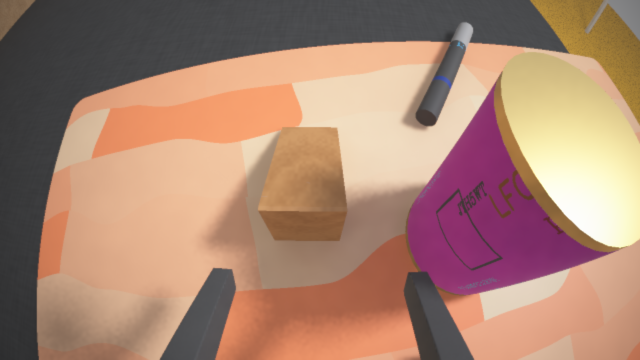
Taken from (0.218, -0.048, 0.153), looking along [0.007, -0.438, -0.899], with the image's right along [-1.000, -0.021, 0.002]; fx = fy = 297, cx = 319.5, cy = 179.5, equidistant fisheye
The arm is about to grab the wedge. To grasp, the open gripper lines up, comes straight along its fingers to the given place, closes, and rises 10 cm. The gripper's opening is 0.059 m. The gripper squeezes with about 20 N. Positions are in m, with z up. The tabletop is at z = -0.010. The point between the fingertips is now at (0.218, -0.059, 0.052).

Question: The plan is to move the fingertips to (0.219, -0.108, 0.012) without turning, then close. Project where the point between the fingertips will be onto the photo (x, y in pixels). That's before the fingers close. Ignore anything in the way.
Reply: (319, 194)

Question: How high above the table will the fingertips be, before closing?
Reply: 0.022 m

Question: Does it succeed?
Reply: Yes
